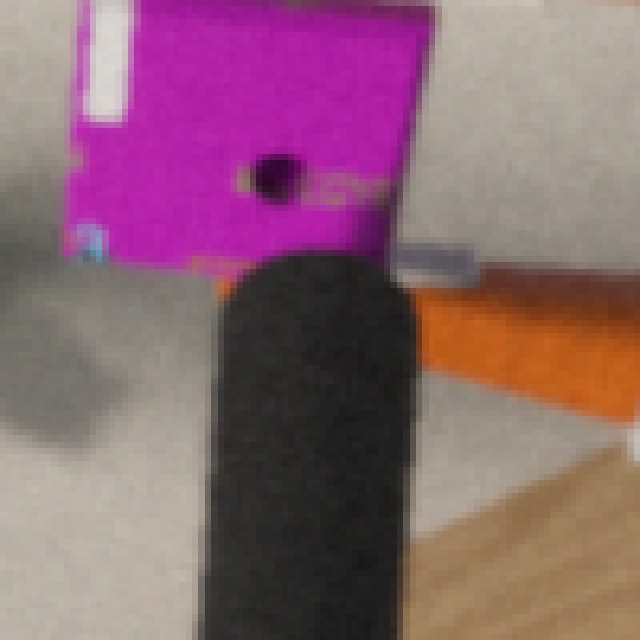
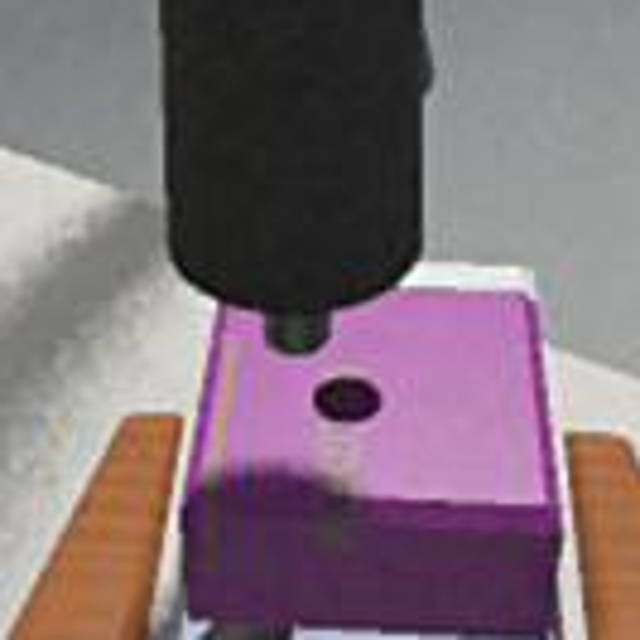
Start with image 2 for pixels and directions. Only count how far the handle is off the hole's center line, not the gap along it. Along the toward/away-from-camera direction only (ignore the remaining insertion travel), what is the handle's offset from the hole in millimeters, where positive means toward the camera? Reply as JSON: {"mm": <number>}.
{"mm": 5.3}

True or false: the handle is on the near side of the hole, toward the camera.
True

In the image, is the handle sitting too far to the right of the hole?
No
